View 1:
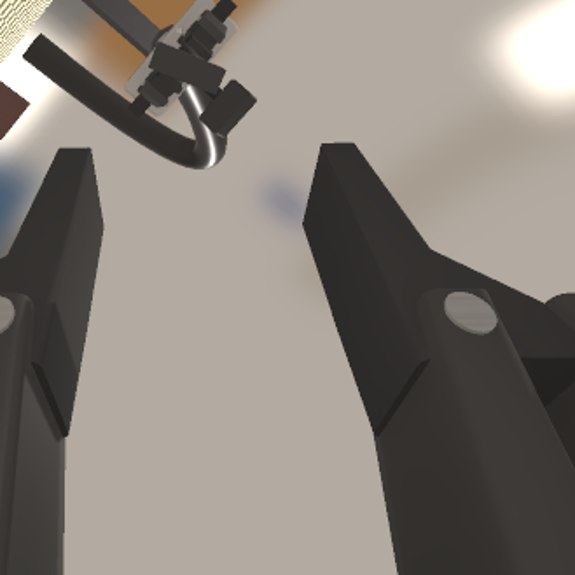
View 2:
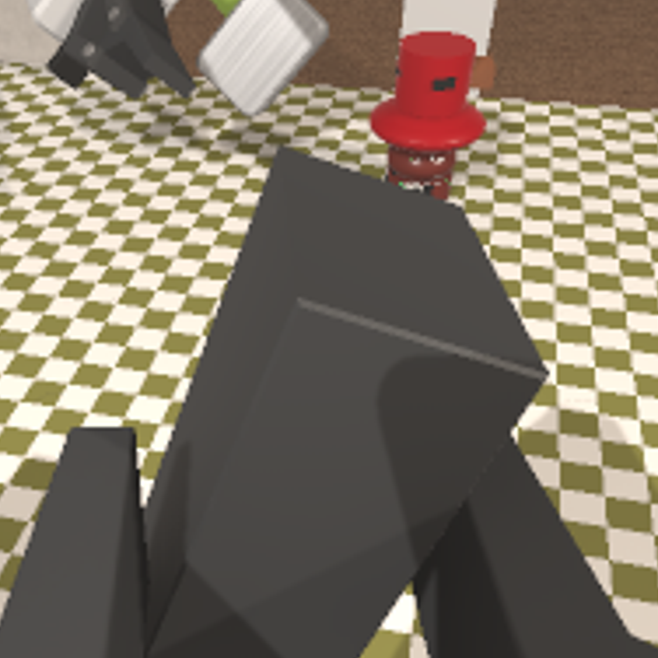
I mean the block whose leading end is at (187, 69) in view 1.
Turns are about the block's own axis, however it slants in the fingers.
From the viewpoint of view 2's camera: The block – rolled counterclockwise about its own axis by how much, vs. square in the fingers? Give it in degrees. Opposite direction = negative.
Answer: -19
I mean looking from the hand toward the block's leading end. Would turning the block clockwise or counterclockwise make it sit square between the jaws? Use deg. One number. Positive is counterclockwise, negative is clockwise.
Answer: 19
